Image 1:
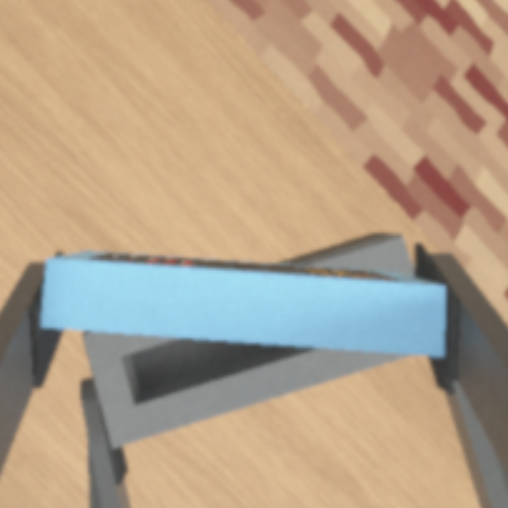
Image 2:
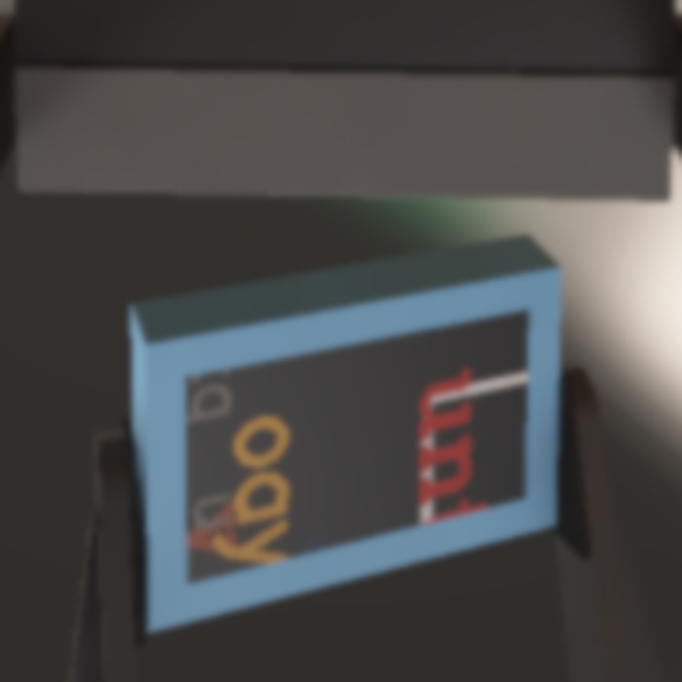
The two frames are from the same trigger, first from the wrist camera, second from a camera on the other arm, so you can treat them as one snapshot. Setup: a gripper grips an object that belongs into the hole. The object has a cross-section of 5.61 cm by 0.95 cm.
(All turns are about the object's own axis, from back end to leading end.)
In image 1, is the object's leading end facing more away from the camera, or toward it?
Away

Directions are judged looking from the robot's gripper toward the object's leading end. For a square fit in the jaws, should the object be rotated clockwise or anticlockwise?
Anticlockwise

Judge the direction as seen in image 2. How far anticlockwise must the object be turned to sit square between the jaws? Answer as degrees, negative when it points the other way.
-5
